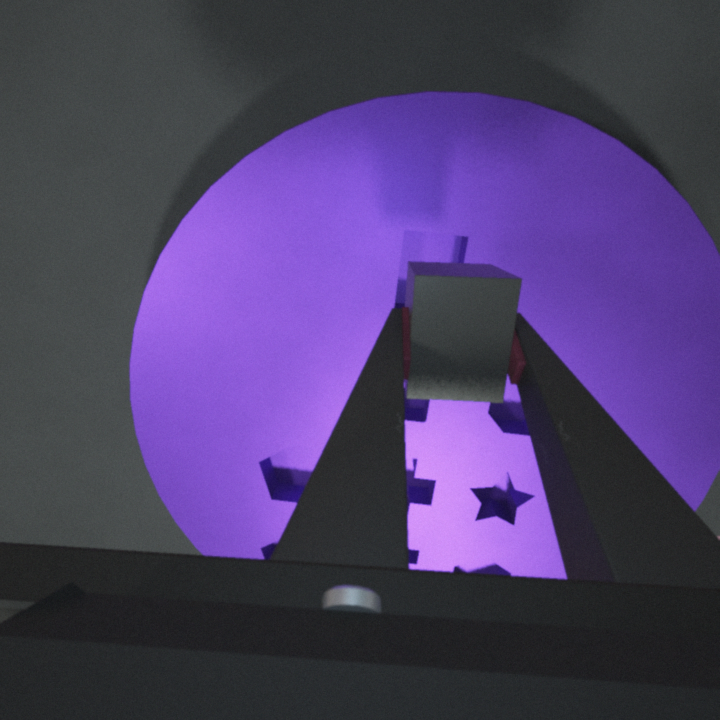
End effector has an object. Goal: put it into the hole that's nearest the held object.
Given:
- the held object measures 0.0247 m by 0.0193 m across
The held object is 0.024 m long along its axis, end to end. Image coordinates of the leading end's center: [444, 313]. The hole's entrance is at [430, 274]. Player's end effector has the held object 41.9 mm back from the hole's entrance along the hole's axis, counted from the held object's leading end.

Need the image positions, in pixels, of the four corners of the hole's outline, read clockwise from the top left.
[404, 229], [468, 236], [454, 315], [393, 309]
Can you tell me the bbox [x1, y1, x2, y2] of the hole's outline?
[393, 229, 468, 315]
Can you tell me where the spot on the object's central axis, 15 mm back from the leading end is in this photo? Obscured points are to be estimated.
[453, 329]
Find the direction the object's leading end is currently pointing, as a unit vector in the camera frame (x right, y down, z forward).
[0.05, -0.33, 0.94]
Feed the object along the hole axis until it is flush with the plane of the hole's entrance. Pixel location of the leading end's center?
[427, 286]
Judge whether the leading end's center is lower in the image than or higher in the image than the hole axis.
Lower
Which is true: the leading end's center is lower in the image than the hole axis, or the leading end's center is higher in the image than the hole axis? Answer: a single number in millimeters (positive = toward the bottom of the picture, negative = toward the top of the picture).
4.1
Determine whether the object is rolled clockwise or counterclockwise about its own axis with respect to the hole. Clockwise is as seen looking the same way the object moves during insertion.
Counterclockwise
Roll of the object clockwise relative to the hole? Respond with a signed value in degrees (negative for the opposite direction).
-4
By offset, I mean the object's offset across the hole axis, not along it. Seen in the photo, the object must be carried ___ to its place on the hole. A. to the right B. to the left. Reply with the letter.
A
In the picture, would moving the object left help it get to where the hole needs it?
No
